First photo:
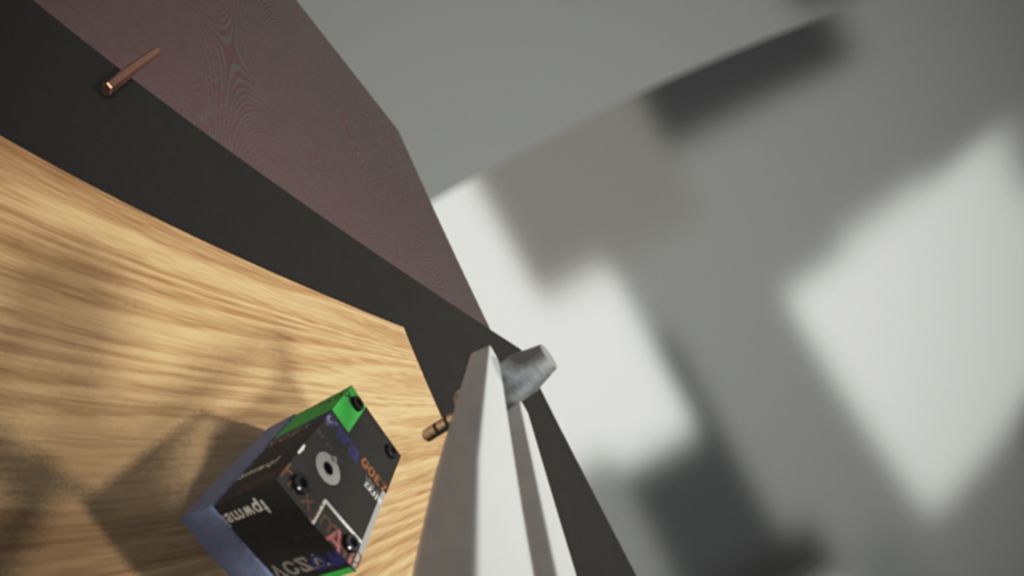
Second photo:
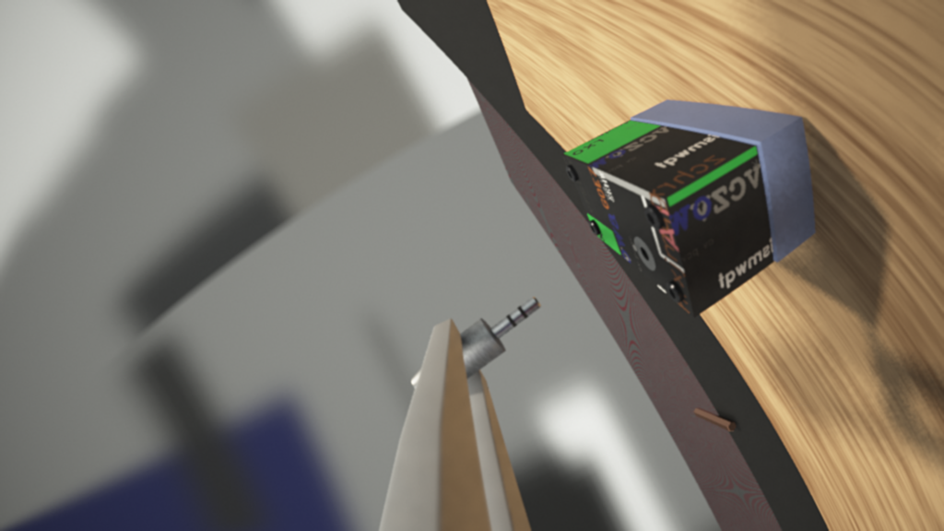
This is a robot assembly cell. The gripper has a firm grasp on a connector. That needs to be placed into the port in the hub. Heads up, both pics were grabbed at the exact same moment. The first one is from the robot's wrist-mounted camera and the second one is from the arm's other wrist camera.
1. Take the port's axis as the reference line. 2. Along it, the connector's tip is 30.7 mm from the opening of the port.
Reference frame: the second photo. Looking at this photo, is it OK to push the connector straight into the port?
Not yet. Tilt the connector's back end 9° toward the top of the picture, pivoting on its tip. Move the connector 0.30 cm toward the bottom of the picture and 0.15 cm further from the camera. Then slide it straight in.
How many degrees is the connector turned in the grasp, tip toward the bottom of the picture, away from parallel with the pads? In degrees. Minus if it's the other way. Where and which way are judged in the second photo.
-12
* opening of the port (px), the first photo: (328, 468)
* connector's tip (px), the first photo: (425, 436)
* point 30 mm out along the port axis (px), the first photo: (415, 428)
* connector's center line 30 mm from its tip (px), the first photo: (520, 375)
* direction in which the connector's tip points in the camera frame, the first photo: [-0.80, 0.58, 0.17]
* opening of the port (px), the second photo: (644, 253)
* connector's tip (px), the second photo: (537, 300)
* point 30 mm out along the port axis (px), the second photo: (545, 310)
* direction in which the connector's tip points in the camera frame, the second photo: [0.79, -0.61, -0.06]
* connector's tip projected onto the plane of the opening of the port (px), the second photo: (640, 242)
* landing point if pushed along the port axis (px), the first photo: (335, 476)
